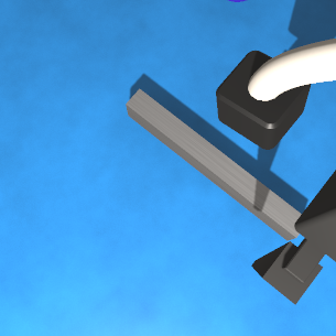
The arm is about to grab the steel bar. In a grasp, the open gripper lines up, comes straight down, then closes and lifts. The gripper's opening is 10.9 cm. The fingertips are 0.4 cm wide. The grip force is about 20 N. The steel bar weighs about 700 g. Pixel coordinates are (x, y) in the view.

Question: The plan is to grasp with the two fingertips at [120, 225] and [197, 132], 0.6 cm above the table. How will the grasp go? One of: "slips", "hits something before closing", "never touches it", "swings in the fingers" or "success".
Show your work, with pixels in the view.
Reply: Way in: clear.
The fingers overlap it by 2.0 cm from their tips.
Width at the pads: 2.1 cm
Once gripped, the pads press on it about 15° from head-on.
Weight: about 700 g
Center of mass: [213, 164], 3.1 cm horizontally from the middle of where it's gripped
That's more twist than the pads can resist.
Answer: swings in the fingers
